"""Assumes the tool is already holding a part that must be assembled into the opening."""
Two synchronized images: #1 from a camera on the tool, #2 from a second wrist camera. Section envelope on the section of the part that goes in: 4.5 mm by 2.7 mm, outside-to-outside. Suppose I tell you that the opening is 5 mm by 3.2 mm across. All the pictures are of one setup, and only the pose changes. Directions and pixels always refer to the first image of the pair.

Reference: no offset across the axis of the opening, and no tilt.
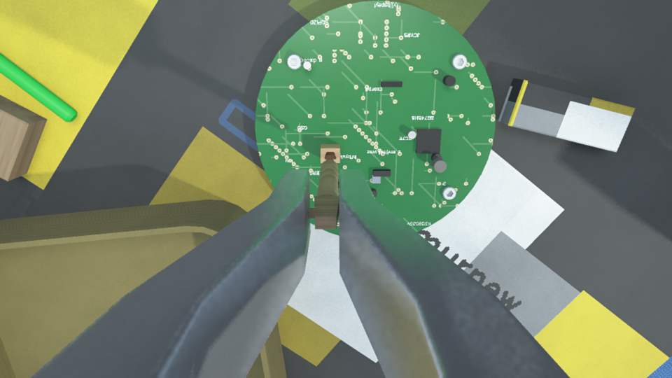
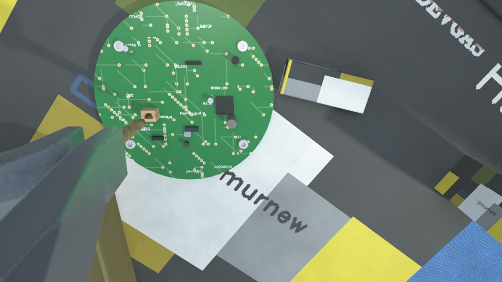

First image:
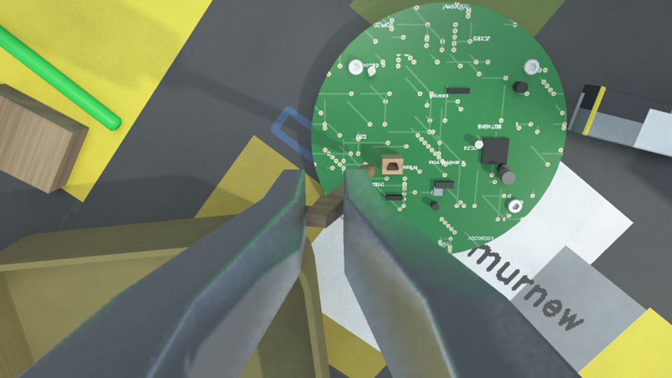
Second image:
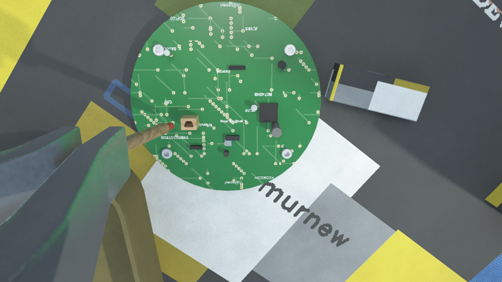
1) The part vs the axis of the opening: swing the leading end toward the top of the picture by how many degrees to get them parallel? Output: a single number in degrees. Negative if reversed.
1.1
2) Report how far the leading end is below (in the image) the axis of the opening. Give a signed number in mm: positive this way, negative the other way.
0.0
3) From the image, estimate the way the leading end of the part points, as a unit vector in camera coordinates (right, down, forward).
[0.28, -0.27, 0.92]

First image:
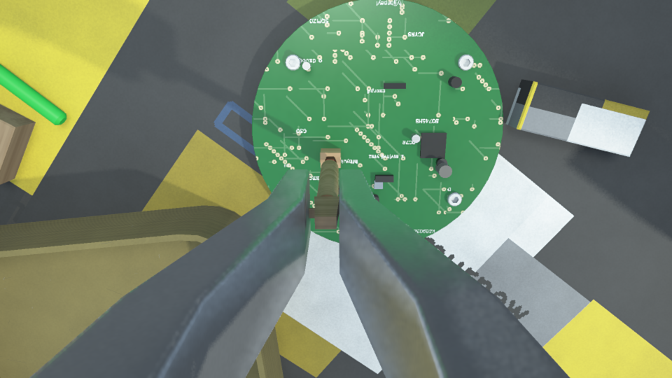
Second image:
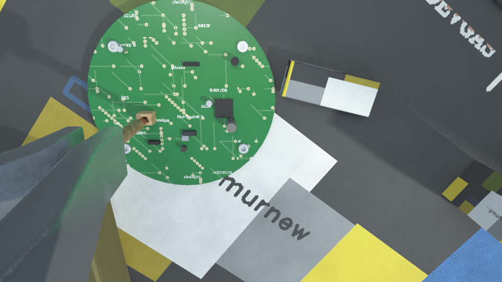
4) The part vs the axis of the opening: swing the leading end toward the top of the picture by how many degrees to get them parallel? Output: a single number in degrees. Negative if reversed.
0.0
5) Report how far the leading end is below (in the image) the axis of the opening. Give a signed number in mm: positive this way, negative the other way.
0.0
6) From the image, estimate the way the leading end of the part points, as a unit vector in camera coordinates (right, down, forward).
[0.00, -0.31, 0.95]
